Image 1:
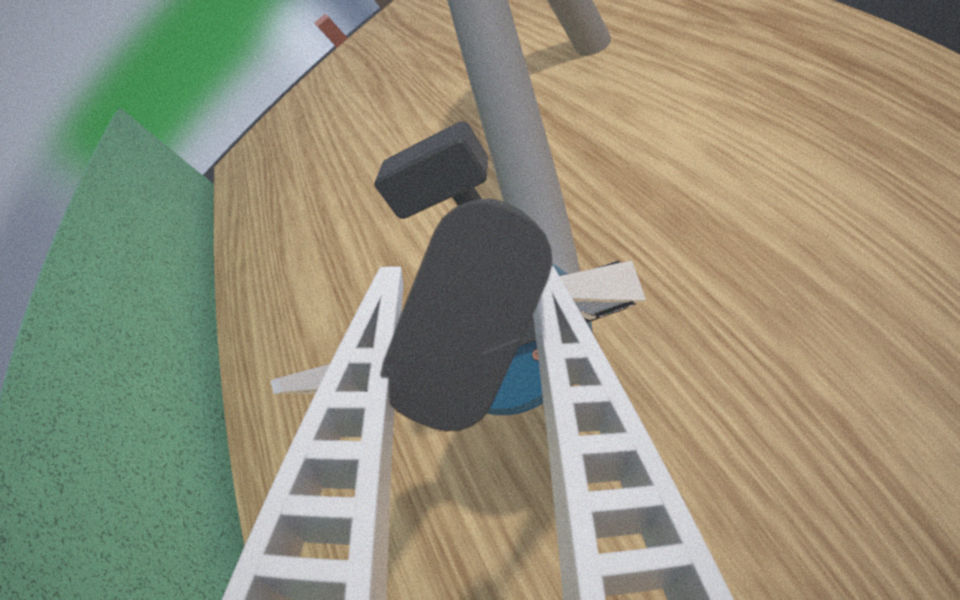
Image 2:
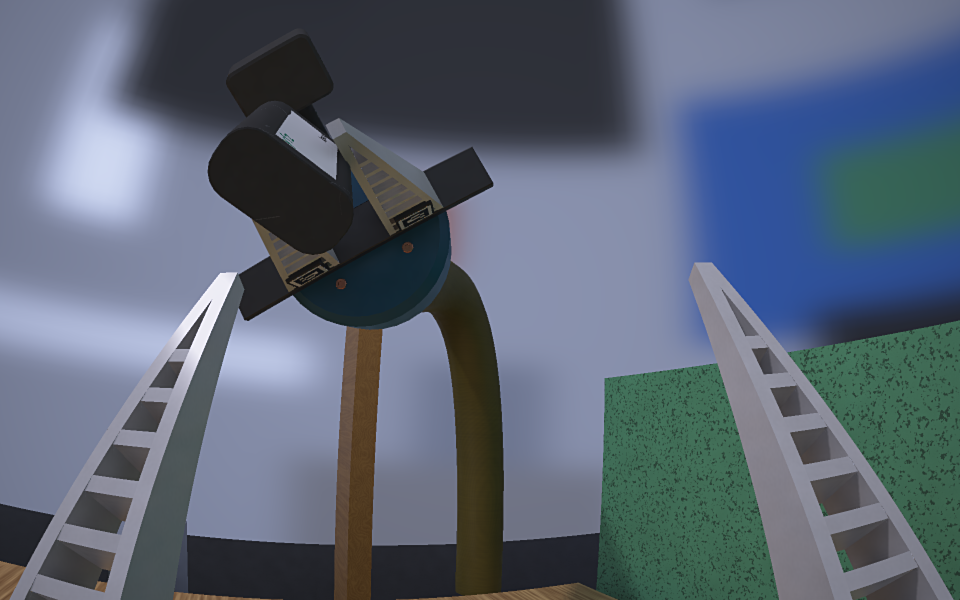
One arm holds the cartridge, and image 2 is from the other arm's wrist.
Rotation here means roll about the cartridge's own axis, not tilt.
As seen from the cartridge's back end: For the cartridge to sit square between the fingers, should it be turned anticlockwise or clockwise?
Anticlockwise

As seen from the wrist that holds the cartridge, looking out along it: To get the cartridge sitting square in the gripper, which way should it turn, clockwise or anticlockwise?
Anticlockwise

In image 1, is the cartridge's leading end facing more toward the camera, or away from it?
Away
